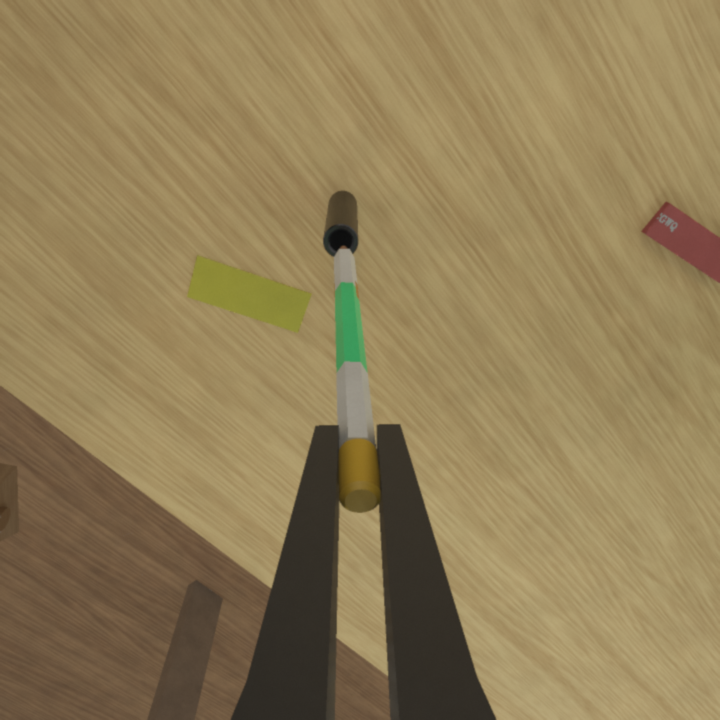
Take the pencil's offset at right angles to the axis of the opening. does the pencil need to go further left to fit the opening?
yes
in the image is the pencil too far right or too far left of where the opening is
too far right
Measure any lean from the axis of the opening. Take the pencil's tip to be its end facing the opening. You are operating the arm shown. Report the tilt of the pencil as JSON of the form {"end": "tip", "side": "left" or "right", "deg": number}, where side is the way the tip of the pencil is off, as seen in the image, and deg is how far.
{"end": "tip", "side": "left", "deg": 2}
